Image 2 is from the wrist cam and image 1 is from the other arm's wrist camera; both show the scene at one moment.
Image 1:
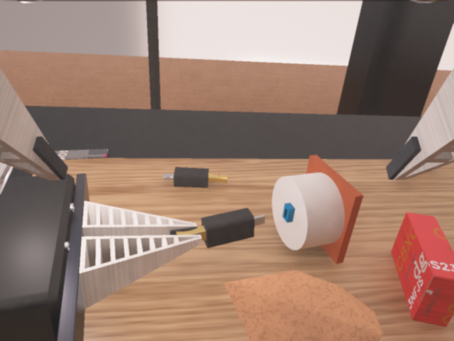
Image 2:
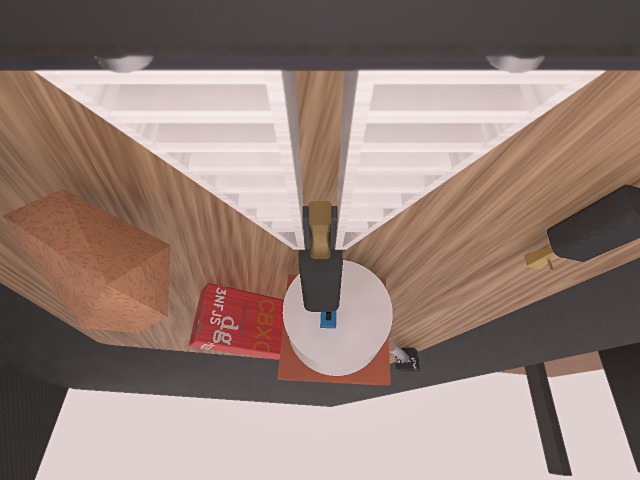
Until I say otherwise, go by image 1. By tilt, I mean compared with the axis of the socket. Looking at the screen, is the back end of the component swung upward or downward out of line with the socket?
downward
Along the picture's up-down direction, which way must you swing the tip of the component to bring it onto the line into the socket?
Downward
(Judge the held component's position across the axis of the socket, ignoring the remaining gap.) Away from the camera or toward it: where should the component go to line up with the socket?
Away from it
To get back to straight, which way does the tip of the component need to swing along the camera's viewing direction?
Away from the camera
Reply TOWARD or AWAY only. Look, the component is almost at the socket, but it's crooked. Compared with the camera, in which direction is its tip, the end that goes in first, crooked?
TOWARD
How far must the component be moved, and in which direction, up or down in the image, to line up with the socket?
1.6 mm up
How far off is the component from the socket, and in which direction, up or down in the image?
1.6 mm down
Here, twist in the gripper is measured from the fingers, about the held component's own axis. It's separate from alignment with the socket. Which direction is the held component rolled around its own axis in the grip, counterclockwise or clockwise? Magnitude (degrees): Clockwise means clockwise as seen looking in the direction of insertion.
0°
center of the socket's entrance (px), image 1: [285, 213]
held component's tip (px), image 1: [264, 219]
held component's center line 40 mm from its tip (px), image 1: [201, 233]
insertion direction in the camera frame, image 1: [0.95, -0.10, 0.30]
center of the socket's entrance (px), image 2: [328, 313]
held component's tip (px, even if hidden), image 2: [321, 301]
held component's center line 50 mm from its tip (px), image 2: [320, 222]
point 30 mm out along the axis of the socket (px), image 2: [330, 286]
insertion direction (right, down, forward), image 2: [0.00, 0.49, 0.87]
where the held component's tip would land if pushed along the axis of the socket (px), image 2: [321, 313]
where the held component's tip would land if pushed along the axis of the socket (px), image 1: [287, 215]
